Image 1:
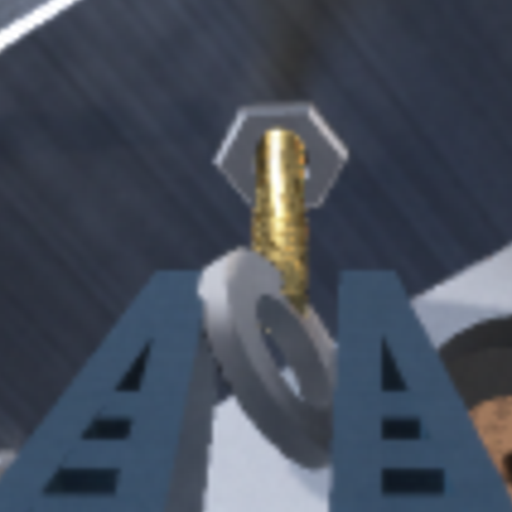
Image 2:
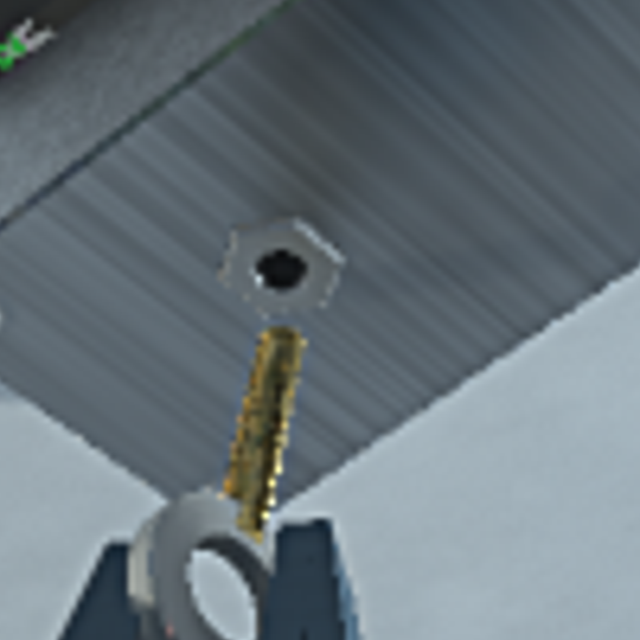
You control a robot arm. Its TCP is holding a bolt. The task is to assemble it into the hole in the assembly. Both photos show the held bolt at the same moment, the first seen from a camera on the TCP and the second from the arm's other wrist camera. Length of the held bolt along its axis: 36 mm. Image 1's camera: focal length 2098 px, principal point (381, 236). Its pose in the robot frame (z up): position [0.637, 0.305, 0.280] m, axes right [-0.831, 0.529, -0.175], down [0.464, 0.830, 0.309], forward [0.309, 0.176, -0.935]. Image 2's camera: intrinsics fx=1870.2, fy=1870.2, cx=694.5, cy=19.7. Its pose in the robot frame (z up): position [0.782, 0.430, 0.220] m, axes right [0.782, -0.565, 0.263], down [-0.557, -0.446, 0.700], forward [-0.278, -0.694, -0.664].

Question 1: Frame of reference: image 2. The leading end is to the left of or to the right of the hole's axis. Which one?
Right
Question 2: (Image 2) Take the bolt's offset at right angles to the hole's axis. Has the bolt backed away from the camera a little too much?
Yes
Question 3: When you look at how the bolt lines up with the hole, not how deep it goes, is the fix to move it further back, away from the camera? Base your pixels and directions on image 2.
No
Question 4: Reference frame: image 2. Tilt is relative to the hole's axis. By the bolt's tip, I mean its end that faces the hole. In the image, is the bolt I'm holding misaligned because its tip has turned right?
Yes
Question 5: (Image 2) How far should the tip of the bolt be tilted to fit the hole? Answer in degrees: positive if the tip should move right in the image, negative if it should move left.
-2°
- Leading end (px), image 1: (280, 148)
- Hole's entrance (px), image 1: (281, 161)
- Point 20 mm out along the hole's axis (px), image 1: (270, 300)
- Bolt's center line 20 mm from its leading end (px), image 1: (279, 292)
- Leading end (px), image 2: (281, 341)
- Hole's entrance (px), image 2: (281, 271)
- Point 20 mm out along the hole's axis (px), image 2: (252, 434)
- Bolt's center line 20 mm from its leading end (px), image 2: (242, 515)
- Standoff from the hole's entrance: 4.6 mm
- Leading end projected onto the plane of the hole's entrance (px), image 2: (287, 307)
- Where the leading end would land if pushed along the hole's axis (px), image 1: (282, 119)
